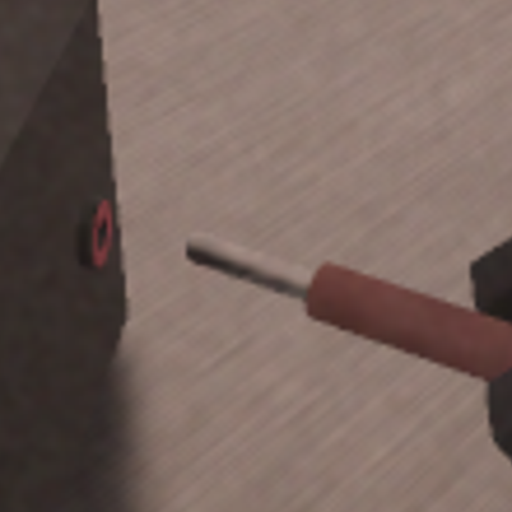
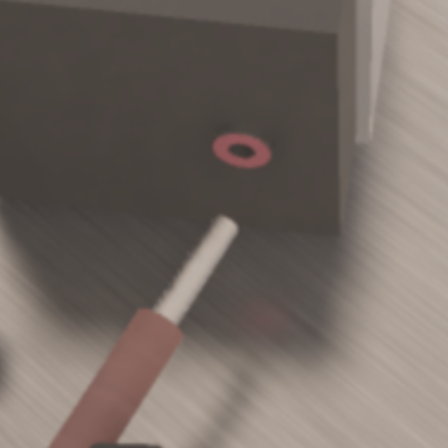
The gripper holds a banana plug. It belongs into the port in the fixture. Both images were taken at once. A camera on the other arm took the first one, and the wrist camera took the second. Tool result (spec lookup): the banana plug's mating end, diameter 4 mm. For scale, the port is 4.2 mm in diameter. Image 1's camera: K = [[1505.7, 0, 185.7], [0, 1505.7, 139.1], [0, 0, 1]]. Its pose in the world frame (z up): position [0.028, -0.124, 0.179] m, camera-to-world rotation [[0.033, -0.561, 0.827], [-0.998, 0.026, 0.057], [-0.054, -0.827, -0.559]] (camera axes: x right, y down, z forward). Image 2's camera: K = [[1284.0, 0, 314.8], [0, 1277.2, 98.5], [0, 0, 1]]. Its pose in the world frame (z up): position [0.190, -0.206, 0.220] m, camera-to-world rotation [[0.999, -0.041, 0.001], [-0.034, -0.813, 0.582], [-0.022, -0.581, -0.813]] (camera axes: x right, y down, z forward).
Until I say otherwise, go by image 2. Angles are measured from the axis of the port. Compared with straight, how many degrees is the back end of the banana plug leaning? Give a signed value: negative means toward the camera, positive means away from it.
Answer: +4°
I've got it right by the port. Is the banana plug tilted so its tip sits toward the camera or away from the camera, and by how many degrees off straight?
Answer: Tip toward the camera, 4°
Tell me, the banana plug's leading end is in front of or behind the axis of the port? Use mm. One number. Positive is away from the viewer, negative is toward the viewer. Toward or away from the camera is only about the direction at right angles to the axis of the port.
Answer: 0.6
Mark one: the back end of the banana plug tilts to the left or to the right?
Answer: left
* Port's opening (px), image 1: (101, 233)
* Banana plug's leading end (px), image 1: (191, 245)
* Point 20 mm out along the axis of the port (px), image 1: (257, 247)
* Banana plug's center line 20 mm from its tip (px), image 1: (333, 295)
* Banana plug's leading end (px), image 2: (227, 220)
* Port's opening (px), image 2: (241, 150)
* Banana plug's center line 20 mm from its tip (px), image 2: (152, 336)
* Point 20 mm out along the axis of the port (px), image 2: (215, 270)
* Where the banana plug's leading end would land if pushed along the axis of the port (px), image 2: (242, 153)
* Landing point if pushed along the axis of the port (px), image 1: (102, 237)
